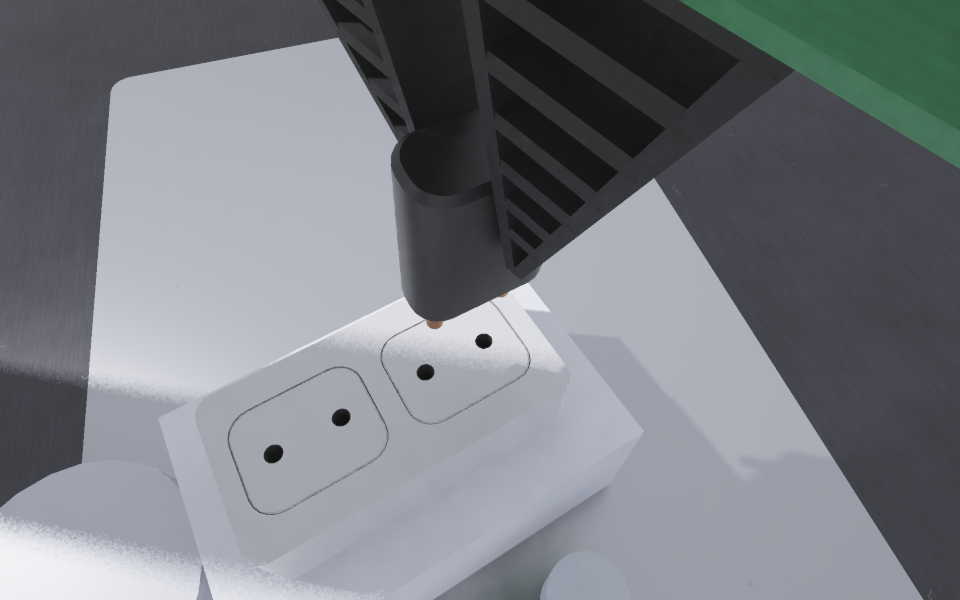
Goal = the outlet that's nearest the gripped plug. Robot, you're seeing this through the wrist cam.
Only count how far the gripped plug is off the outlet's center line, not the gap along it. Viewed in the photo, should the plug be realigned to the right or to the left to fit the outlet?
Left
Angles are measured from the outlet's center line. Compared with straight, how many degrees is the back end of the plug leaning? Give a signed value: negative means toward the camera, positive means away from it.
-7°
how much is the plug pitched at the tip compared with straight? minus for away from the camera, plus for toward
-7°
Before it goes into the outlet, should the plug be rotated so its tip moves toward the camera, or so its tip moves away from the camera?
It should be rotated so its tip moves toward the camera.
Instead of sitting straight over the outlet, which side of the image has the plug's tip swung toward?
Left
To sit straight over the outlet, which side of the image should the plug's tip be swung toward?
Right
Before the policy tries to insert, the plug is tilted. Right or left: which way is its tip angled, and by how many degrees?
Left, 5 degrees
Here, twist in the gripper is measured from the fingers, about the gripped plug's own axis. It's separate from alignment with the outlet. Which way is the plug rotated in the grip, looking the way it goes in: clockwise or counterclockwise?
clockwise
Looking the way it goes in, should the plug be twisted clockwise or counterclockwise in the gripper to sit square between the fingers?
It should be twisted counterclockwise in the gripper.
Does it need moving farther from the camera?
No.
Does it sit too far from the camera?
Yes.
